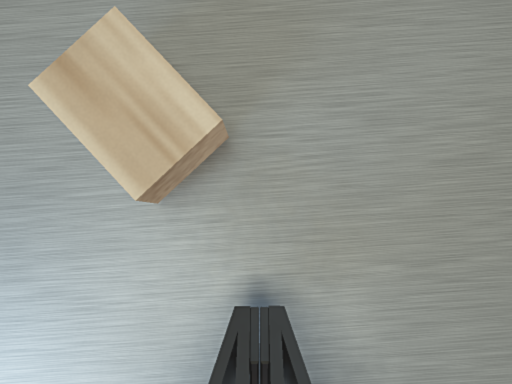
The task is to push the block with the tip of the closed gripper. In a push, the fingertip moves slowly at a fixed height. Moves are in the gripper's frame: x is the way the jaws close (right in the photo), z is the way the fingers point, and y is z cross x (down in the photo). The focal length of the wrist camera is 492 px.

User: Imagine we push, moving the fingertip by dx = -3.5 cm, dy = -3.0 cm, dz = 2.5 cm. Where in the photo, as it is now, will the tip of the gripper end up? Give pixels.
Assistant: (127, 172)

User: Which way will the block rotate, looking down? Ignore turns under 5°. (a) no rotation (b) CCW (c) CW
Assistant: c

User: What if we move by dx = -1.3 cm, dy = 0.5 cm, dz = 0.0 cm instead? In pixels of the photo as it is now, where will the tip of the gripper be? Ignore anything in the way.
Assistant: (211, 334)
